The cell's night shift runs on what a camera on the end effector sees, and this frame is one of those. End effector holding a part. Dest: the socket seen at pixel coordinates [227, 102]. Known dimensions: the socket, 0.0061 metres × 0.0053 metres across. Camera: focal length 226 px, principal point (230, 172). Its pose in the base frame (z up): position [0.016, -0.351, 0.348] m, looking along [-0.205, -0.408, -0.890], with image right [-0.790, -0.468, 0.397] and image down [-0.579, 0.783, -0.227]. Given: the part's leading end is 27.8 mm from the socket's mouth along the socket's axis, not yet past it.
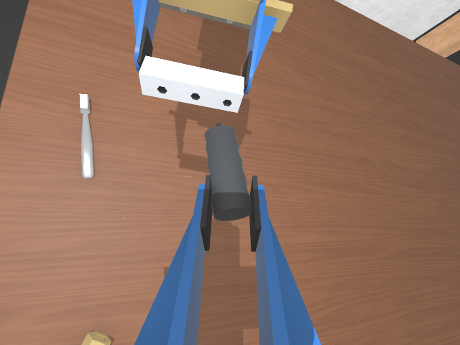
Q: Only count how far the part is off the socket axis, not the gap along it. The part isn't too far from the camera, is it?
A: No, it isn't.

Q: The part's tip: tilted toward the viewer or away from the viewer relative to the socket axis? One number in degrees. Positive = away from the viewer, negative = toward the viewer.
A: 10

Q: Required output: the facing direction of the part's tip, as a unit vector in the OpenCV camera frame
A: [-0.14, -0.79, 0.60]

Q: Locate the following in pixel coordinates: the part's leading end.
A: (218, 126)

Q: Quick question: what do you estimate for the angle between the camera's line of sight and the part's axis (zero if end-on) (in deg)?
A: 41

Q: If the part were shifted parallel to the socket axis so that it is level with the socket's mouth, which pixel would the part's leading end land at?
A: (222, 90)

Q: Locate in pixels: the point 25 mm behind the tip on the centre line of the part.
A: (224, 162)

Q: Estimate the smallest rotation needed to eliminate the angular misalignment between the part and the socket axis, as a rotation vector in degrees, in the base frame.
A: [-12, -3, -7]

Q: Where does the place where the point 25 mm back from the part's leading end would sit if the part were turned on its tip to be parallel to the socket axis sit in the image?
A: (214, 167)

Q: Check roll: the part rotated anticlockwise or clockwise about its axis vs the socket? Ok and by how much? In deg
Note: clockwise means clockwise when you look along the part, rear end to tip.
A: Can't tell exactly from this view: somewhere between 14° clockwise and 20° anticlockwise. I'd look again from closer, or from another side.

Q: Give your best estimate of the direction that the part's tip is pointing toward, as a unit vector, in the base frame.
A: [0.44, -0.80, -0.41]

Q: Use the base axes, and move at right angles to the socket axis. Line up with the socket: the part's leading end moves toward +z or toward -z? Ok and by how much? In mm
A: 7.6 mm -z

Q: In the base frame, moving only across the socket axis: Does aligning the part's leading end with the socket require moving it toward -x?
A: Yes

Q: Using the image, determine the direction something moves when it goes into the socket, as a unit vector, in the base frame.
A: [0.36, -0.91, -0.21]

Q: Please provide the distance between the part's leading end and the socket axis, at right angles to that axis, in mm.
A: 10.0
